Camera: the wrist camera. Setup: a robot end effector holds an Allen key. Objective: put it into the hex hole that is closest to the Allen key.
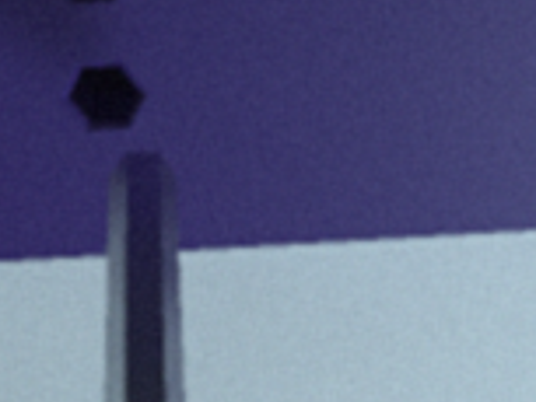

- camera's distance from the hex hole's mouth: 12.3 cm
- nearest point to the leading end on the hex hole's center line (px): (96, 160)

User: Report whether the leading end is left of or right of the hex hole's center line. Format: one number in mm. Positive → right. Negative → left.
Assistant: 3.5

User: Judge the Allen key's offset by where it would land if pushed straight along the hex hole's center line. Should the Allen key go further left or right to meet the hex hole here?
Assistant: left
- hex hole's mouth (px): (103, 96)
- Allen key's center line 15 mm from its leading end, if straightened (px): (135, 292)

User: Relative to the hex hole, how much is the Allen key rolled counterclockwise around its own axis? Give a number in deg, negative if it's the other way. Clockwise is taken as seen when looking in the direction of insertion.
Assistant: -6
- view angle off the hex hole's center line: 29°
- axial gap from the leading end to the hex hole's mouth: 9.7 mm
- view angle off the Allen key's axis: 32°
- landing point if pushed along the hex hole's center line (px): (146, 110)

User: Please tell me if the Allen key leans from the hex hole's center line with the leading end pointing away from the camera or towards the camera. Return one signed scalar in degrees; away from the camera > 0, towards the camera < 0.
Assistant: 0

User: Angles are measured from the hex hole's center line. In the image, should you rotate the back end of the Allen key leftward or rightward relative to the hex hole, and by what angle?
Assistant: Leftward, 2°

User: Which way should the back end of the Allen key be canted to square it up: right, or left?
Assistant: It should be canted left.
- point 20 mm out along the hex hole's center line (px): (88, 238)
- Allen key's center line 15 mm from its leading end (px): (143, 292)
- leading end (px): (142, 174)
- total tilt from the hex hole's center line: 2°
